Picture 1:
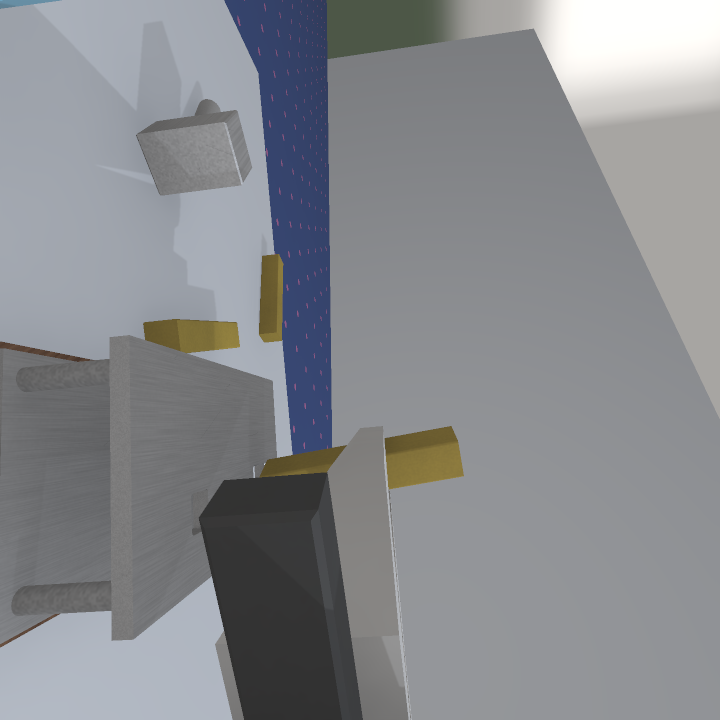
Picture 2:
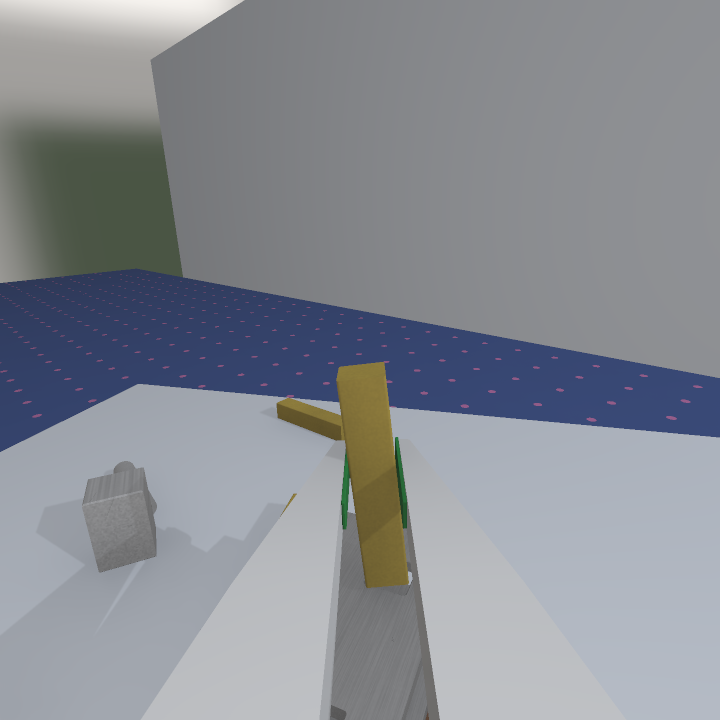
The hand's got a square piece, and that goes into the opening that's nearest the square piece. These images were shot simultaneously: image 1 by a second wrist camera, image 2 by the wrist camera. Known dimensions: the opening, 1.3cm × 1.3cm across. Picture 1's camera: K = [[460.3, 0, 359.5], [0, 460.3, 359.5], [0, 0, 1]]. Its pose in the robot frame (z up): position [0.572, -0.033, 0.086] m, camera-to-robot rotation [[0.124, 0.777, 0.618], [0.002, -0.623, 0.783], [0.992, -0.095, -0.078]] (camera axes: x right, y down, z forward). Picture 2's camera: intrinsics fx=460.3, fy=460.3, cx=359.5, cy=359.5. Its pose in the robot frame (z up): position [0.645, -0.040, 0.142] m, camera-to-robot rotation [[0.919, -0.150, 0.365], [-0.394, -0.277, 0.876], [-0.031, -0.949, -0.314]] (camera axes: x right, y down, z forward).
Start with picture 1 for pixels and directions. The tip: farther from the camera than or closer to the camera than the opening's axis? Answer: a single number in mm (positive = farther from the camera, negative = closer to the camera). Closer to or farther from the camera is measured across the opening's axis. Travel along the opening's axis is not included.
-3.2
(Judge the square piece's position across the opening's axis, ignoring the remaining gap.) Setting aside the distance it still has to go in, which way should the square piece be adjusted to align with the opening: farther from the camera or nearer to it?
Farther
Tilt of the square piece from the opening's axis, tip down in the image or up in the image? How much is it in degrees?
Down, 6°
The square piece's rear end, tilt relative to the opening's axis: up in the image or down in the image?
Up
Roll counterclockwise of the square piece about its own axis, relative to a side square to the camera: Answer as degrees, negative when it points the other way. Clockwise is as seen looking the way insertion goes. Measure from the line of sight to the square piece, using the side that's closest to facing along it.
27
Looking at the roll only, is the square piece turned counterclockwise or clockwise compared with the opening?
Counterclockwise
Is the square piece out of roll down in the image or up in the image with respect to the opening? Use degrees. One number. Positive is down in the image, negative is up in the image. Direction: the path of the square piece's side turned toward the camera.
22
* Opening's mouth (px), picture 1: (260, 484)
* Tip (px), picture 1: (268, 484)
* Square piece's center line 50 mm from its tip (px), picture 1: (421, 456)
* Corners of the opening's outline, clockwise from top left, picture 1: (253, 466), (265, 463), (267, 501), (255, 508)
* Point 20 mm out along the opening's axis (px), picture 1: (320, 480)
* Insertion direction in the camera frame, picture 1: [-0.99, 0.10, 0.08]
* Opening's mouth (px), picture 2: (391, 573)
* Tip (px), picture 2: (386, 570)
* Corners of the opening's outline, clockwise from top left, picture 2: (378, 553), (418, 564), (405, 595), (363, 582)
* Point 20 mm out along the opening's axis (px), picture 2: (390, 517)
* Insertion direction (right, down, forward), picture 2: [0.03, 0.95, 0.31]
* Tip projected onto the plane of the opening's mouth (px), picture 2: (386, 580)
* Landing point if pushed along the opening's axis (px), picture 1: (257, 485)
